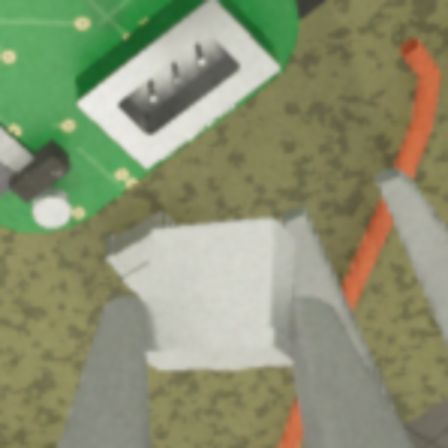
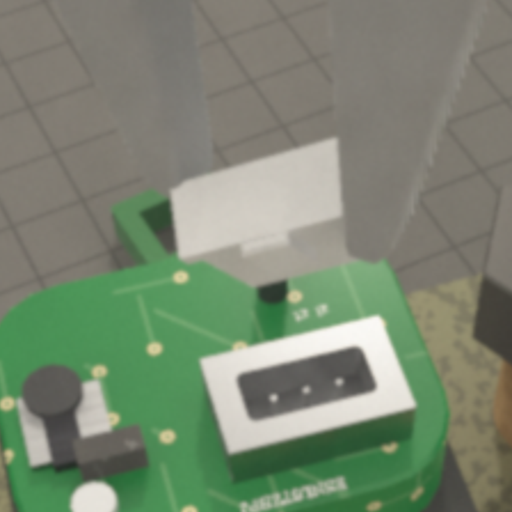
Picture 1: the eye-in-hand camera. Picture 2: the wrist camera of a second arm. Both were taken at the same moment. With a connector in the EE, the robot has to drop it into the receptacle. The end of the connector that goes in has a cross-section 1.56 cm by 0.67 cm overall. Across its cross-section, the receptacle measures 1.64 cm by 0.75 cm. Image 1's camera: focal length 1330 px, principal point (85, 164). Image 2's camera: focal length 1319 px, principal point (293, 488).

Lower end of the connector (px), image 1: (222, 232)
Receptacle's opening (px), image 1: (178, 86)
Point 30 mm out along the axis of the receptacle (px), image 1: (203, 221)
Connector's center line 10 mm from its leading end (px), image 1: (216, 314)
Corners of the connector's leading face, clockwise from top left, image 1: (149, 228), (274, 216), (296, 237), (175, 247)
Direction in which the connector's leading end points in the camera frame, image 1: [0.11, -0.91, 0.39]
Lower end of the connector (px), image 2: (315, 239)
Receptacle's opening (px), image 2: (306, 382)
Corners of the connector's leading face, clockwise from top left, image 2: (242, 227), (383, 189), (392, 253), (250, 288)
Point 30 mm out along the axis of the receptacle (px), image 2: (304, 210)
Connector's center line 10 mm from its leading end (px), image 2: (278, 214)
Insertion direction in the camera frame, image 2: [0.02, 0.52, 0.85]
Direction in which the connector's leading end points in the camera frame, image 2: [0.37, 0.07, 0.93]
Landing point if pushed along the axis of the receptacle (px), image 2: (315, 404)
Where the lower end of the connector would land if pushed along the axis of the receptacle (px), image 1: (195, 101)

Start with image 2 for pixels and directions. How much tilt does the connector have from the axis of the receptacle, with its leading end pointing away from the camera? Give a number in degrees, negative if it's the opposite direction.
27

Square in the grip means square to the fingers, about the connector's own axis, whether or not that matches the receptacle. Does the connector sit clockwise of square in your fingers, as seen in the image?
No

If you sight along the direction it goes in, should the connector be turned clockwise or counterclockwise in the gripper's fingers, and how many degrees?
Clockwise, 30 degrees

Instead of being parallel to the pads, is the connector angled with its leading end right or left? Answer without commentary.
Right

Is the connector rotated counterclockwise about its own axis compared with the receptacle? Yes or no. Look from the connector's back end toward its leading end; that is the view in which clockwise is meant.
No

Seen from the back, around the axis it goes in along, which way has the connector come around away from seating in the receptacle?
Clockwise

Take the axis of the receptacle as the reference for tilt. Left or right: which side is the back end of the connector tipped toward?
Left

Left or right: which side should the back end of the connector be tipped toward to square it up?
Right

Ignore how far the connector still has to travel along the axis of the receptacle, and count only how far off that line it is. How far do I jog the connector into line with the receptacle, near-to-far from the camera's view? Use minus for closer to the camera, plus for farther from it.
+3.2 mm

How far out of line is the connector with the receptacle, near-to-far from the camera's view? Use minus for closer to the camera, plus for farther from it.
-3.2 mm
